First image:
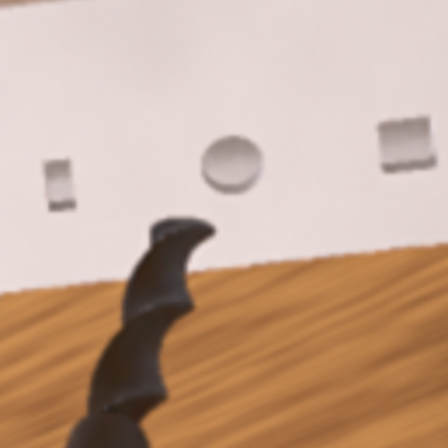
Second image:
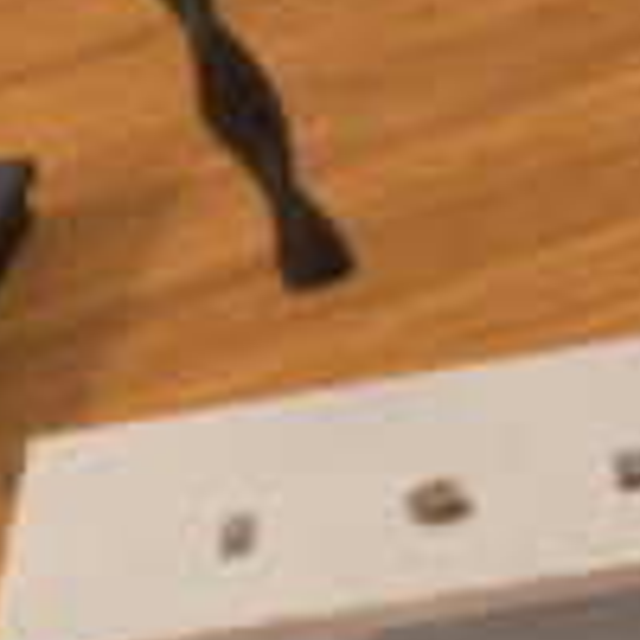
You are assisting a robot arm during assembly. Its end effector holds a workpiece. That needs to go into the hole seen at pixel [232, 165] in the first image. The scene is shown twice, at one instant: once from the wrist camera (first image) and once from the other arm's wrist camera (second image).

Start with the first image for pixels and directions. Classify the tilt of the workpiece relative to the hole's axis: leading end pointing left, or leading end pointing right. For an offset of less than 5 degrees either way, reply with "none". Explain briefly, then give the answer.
Leading end at (182, 230)
30 mm back along its center line: (141, 355)
If it were straight, that would be at (200, 355)
The difference has a component of 58.6 px left
At about 10.3 px/mm, that's 58.6 / 10.3 = 5.7 mm
Its rear end leans asin(5.7 / 30) = 11° that way, so its leading end points right
=> Right
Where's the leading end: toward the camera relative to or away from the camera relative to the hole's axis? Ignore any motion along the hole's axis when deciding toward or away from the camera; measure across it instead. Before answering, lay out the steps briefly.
The first image: leading end at (182, 230), hole at (232, 165)
The second image: leading end at (323, 280), hole at (442, 501)
Let g be the gap along the axis, d the offset away from the first image's camera, and s the offset to the right in the first image
s ≈ -7.1 mm
In the first image it looks 6.0 mm out along the axis: 0.38 g + 0.93 d + 0.04 s = 6.0
In the second image it looks 23.8 mm out along the axis: 0.79 g - 0.62 d - 0.01 s = 23.8
Solving: g = 26.8 mm, d = -4.2 mm
=> Toward
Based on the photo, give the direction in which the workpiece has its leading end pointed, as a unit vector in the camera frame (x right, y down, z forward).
[0.23, -0.28, 0.93]
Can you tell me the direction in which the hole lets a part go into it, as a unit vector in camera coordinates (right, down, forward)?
[0.04, -0.27, 0.96]
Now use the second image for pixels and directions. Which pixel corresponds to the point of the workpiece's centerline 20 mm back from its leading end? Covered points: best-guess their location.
(243, 113)
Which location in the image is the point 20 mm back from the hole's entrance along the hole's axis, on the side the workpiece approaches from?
(408, 344)
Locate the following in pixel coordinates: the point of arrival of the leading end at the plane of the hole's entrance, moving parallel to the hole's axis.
(372, 490)
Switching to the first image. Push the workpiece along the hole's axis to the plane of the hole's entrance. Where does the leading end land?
(170, 144)
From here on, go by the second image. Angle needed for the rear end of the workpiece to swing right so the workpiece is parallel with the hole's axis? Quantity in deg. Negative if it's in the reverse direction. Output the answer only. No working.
11
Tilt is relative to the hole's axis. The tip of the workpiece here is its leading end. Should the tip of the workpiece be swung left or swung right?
It should be swung left.
